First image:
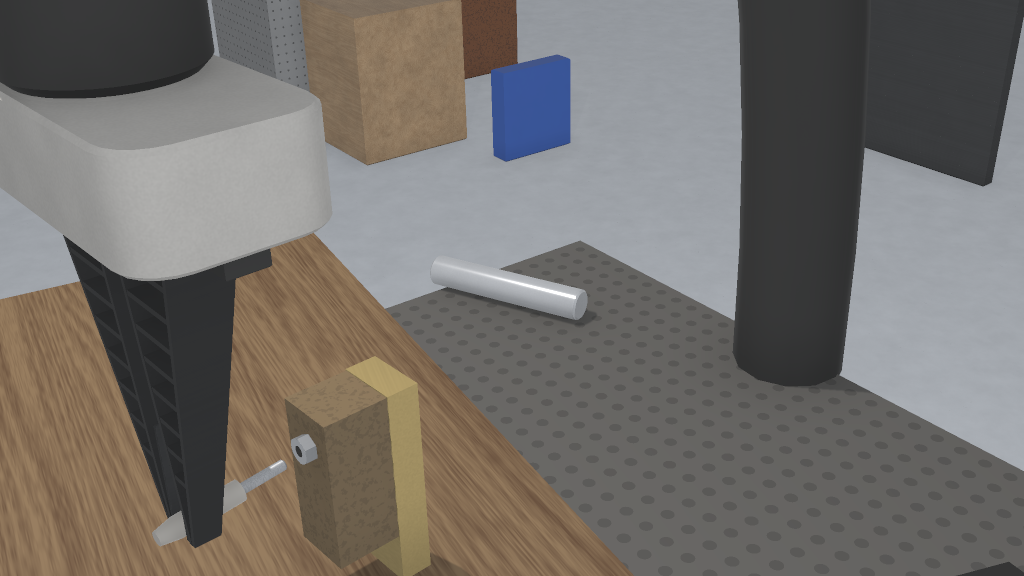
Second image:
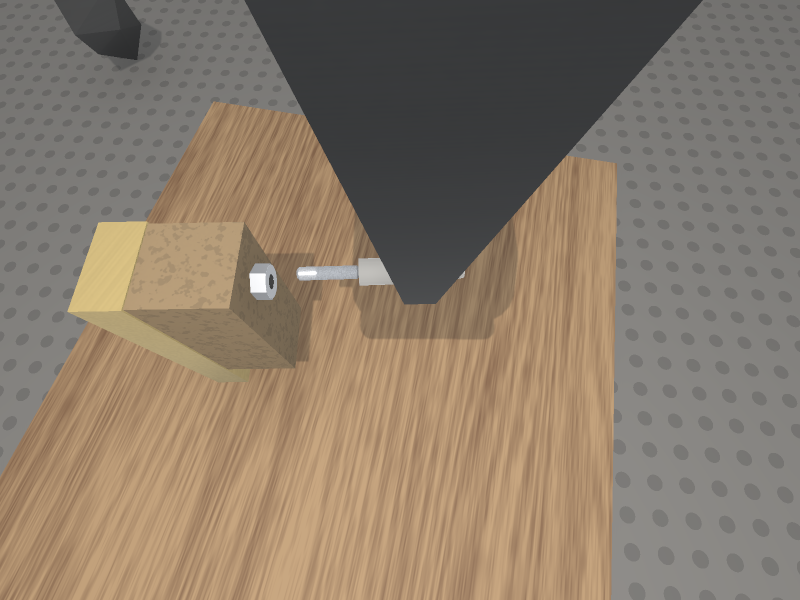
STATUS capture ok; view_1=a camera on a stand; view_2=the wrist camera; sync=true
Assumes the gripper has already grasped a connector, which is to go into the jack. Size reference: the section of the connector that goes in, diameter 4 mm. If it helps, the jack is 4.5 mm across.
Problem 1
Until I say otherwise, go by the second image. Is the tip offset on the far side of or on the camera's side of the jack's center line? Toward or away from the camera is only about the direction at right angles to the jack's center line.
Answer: Far side

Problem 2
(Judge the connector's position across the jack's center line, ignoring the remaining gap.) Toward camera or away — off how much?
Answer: 1 mm away from the camera.

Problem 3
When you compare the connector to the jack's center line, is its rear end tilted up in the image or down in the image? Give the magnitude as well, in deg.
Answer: Up, 1°

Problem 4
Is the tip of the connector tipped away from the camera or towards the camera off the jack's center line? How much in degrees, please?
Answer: Towards, 4°

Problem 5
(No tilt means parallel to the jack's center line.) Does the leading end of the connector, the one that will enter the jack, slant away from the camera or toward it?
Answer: toward

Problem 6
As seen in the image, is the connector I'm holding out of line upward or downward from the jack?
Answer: upward

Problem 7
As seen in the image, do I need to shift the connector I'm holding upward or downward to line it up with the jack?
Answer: downward
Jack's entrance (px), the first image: [298, 451]
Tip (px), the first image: [284, 463]
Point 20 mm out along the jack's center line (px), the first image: [248, 475]
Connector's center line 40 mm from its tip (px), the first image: [181, 524]
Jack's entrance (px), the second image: [271, 281]
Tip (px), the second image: [297, 273]
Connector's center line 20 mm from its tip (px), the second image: [365, 271]
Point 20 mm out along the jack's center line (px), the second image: [339, 280]
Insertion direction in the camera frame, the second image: [-1.00, 0.02, 0.02]
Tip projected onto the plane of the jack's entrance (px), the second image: [272, 274]
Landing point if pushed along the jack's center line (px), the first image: [302, 455]
